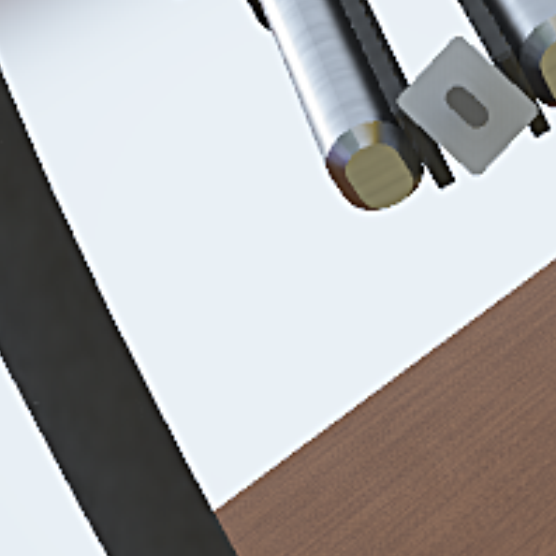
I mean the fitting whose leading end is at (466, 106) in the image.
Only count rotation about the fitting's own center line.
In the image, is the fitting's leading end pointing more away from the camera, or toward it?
Toward
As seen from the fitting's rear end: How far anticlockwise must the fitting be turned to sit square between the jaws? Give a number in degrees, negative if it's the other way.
18
